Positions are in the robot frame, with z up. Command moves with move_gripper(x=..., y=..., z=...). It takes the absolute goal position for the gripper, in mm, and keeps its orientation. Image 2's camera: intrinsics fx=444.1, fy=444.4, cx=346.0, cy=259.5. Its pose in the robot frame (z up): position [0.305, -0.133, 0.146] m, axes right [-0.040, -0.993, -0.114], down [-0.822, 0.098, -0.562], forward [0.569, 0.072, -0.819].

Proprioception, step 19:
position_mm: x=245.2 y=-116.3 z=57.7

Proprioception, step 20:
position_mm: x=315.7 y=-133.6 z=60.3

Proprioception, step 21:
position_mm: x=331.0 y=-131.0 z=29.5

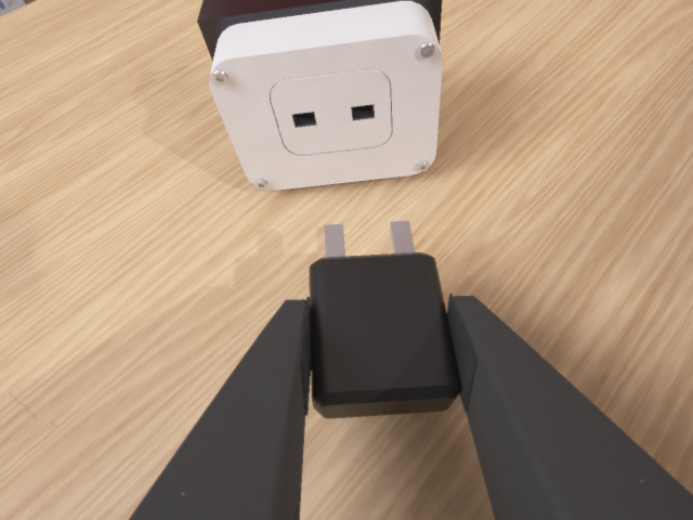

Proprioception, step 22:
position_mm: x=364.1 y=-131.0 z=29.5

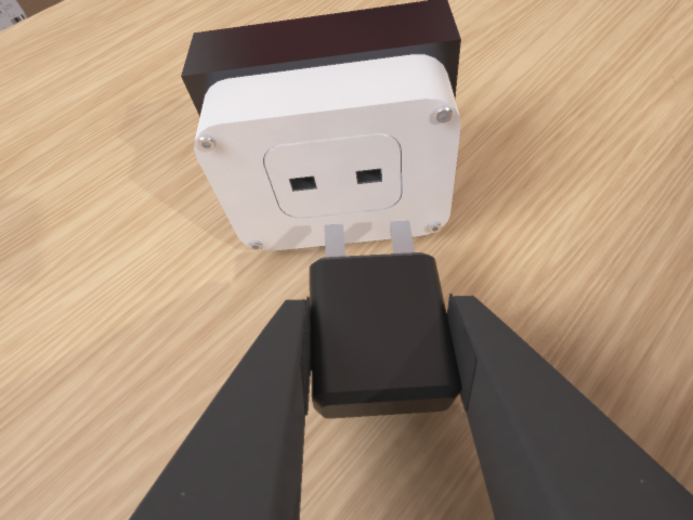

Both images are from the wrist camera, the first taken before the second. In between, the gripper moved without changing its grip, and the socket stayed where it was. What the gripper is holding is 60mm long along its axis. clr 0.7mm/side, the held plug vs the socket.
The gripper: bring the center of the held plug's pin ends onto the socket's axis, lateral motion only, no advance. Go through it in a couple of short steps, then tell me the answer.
Now at x=364.1 y=-131.0 z=29.5
Move by x=0.0 y=8.5 z=11.3
x: 364.1 + 0.0 = 364.1
y: -131.0 + 8.5 = -122.5
z: 29.5 + 11.3 = 40.8
So: move_gripper(x=364.1, y=-122.5, z=40.8)
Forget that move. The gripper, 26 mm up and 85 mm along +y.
move_gripper(x=364.1, y=-46.0, z=55.5)
